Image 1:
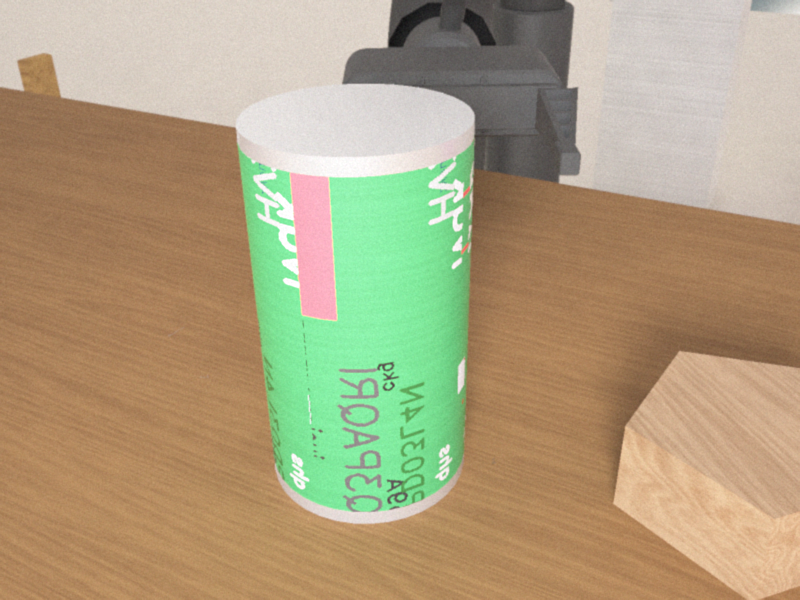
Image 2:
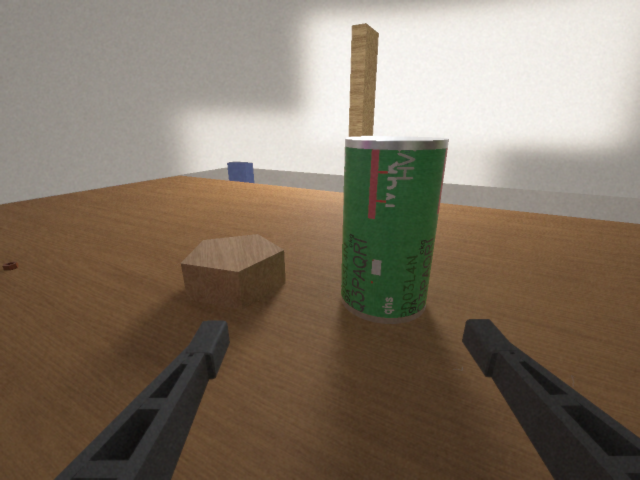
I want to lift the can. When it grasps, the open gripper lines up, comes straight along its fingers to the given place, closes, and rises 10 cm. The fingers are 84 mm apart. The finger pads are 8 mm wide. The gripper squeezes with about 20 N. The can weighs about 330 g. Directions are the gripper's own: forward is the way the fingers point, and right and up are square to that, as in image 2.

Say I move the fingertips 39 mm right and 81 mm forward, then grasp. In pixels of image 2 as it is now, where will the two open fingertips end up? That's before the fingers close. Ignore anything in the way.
(330, 246) and (467, 245)

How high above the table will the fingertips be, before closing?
61 mm

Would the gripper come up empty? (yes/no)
yes

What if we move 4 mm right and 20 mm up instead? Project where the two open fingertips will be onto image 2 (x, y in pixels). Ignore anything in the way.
(233, 281) and (484, 280)

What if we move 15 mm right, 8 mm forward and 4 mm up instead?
(273, 308) and (495, 307)
